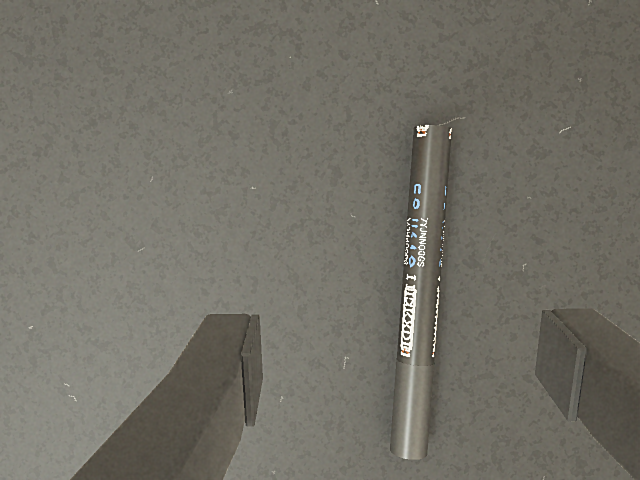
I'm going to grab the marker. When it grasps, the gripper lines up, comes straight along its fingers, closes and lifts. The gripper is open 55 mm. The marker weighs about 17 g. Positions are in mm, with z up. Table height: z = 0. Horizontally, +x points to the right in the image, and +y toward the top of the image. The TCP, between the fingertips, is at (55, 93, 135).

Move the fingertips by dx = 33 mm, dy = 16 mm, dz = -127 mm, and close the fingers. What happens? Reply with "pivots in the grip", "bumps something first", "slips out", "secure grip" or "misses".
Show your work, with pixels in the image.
Open fingertips: (369, 240) and (497, 238)
Their height above the table: 8 mm
Way in: clear.
The fingers overlap it by 10 mm from their tips.
Width at the pads: 17 mm
Once gripped, the pads press on it about 10° from head-on.
Weight: about 17 g
Center of mass: (420, 292)
The pads can hold that.
Answer: secure grip

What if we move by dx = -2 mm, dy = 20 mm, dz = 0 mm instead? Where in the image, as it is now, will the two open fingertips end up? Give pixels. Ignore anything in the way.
(251, 244) and (529, 240)

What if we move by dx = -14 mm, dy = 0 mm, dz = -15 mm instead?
(207, 331) and (450, 327)

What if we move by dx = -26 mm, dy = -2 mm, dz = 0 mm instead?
(132, 354) and (408, 350)
